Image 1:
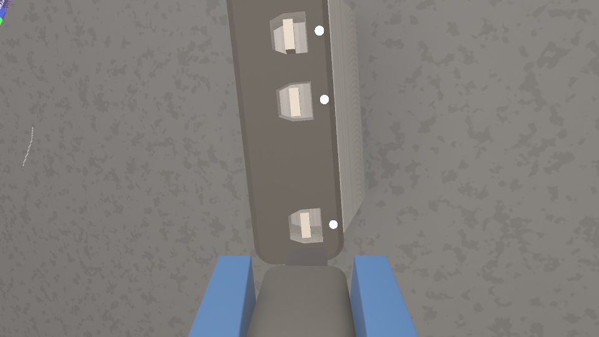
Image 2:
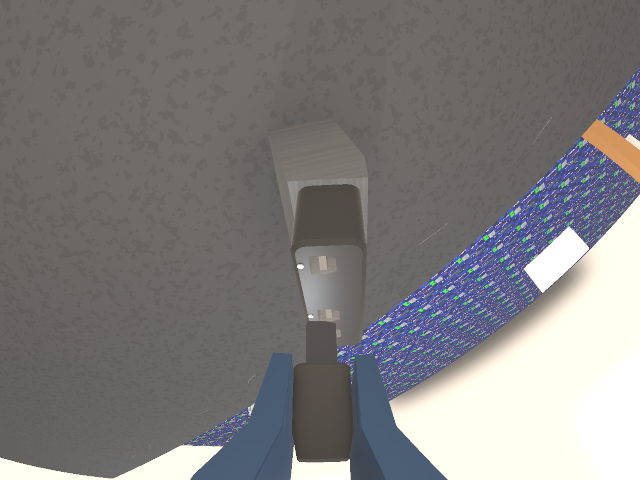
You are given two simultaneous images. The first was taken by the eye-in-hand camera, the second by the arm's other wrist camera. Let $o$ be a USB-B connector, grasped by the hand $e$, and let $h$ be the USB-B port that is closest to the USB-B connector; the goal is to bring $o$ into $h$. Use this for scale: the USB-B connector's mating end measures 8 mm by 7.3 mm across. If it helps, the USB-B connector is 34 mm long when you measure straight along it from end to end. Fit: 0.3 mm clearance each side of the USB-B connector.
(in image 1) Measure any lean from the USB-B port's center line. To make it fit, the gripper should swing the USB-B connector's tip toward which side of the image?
Left
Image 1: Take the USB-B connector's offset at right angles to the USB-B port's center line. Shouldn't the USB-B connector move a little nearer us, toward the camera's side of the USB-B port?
Yes
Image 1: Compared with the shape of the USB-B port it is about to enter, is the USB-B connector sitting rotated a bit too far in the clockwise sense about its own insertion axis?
Yes
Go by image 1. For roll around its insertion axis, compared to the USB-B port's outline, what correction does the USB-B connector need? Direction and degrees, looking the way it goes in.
Counterclockwise 5°
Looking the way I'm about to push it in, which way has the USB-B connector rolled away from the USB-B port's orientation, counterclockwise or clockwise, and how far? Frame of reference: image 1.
Clockwise, 5°.
